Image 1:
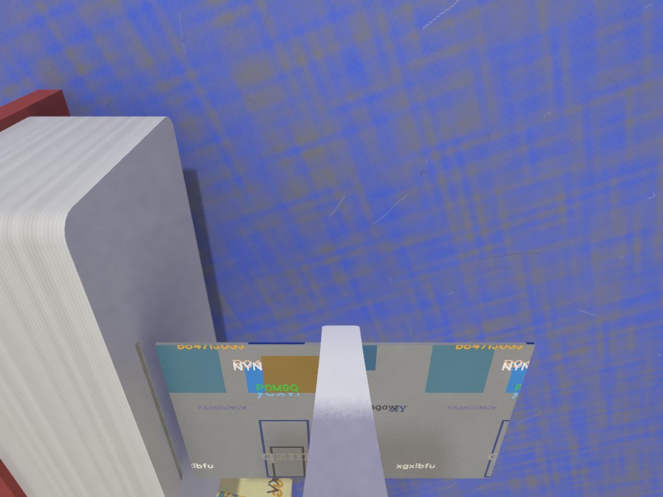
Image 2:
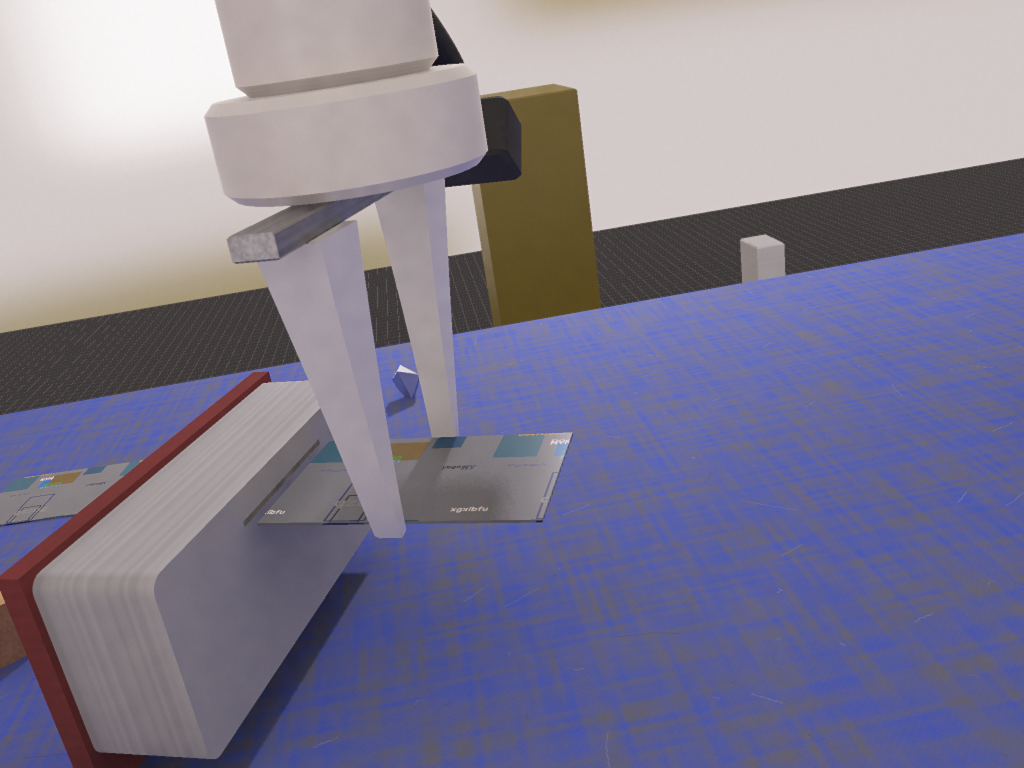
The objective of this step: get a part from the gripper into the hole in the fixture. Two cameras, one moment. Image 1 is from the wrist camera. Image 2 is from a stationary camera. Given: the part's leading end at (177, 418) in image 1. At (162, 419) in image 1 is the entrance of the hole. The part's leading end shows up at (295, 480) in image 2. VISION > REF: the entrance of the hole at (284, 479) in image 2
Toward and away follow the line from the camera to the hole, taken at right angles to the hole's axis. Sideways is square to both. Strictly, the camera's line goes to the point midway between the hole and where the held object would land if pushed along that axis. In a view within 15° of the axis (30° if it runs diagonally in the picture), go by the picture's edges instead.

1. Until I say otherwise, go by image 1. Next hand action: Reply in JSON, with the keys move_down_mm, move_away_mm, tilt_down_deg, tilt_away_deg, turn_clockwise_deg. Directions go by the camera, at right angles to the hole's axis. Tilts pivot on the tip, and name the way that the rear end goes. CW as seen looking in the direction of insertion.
{"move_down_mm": 0.2, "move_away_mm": -0.1, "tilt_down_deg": 0, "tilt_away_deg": 0, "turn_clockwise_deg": 0}
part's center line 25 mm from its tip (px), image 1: (274, 418)
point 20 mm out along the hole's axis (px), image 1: (239, 419)
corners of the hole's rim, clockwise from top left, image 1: (138, 340), (182, 474), (181, 480), (135, 347)
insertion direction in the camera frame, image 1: [-1.00, 0.00, 0.00]
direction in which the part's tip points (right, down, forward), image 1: [-1.00, 0.00, 0.00]
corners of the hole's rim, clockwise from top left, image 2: (318, 439), (319, 444), (245, 527), (243, 521)
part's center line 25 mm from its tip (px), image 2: (368, 478)
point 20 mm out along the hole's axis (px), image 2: (342, 478)
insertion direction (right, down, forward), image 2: [-0.97, 0.05, 0.25]
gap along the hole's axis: 3.8 mm
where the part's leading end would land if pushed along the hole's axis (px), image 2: (285, 480)
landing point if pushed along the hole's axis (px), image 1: (162, 418)
